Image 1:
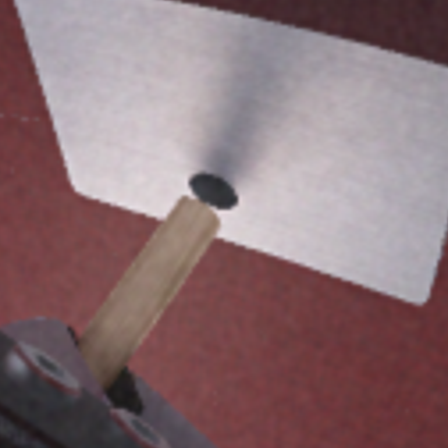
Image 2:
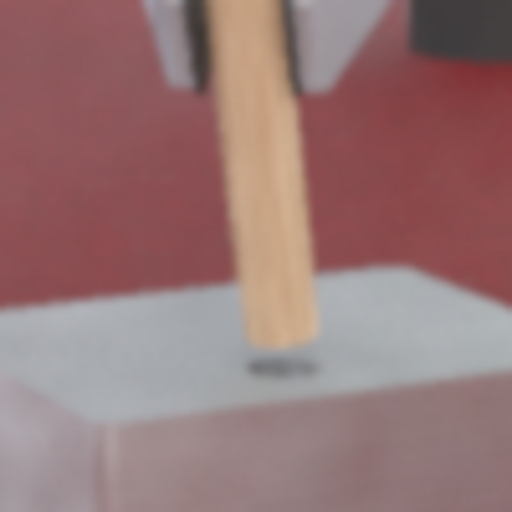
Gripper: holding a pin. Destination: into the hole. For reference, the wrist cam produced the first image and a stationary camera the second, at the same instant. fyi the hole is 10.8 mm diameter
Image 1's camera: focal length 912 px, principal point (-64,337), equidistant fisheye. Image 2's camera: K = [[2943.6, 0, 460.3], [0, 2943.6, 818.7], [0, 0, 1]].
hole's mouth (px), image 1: (213,191)
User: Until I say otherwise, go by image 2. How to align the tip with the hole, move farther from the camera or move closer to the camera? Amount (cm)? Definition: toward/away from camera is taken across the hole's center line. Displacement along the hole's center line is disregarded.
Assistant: 0.14 cm farther
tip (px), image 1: (199,213)
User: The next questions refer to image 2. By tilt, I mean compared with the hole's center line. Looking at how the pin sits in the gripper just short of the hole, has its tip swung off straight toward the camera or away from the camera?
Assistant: Its tip has swung 8° away from the camera.
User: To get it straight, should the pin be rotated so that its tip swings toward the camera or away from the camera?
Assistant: Toward the camera
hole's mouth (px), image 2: (283,367)
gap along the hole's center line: 0.52 cm
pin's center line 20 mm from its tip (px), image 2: (266,193)
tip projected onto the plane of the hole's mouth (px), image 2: (282,370)
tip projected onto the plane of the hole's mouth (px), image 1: (209,194)
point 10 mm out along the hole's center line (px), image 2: (283,296)
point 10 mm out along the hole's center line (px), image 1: (193,229)
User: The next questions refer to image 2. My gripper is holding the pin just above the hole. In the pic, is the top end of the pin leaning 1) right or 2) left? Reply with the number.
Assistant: 2
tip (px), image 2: (281,333)
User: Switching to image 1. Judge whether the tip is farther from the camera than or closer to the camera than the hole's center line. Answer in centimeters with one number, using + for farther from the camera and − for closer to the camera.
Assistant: +0.14
